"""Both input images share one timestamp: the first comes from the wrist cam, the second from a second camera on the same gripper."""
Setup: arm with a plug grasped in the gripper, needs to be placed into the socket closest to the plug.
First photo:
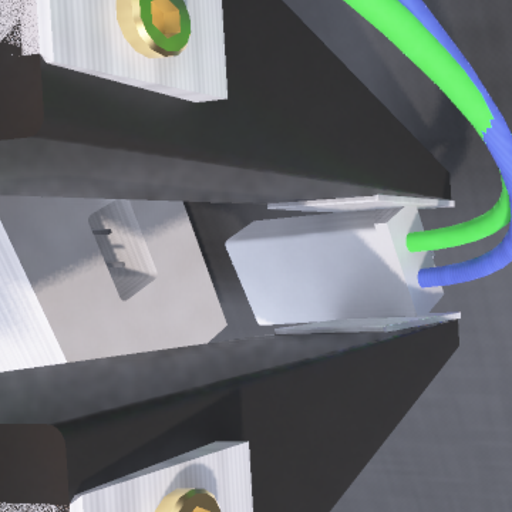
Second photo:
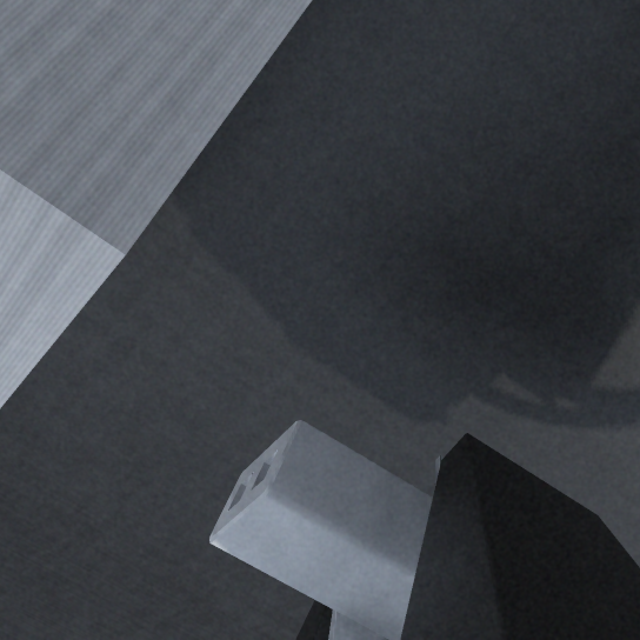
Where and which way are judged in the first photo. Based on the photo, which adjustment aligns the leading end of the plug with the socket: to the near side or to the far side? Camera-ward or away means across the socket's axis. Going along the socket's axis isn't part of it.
Near side
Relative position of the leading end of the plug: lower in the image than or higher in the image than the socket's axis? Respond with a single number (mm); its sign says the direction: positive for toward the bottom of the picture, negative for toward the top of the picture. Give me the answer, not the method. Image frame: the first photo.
+3.5
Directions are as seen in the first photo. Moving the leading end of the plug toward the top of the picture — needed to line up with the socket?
Yes
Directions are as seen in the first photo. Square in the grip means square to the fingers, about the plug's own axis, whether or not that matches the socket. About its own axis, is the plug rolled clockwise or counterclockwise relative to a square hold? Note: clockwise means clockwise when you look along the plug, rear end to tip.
Counterclockwise
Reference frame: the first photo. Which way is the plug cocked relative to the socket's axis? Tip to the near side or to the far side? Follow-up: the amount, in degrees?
3 deg to the far side
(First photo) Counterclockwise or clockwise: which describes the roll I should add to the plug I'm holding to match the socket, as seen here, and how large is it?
Counterclockwise, 2°.
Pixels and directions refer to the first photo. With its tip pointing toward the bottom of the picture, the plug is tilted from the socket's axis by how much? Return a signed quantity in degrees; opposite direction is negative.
+5
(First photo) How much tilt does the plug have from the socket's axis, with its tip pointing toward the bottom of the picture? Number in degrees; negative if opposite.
+5
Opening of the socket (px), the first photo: (124, 248)
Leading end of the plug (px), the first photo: (256, 273)
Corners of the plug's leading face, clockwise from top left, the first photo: (222, 242), (255, 219), (287, 301), (258, 327)
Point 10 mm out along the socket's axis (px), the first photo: (176, 249)
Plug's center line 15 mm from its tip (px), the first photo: (337, 266)
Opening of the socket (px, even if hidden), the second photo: (48, 334)
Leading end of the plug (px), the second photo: (251, 481)
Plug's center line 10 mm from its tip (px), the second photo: (340, 531)
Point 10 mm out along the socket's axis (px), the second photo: (150, 399)
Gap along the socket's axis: 22.7 mm
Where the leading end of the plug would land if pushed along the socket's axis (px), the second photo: (37, 347)
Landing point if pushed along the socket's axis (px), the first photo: (136, 270)
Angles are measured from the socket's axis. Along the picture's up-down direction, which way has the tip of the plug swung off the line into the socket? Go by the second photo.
Downward
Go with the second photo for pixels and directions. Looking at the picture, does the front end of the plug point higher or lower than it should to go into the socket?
lower
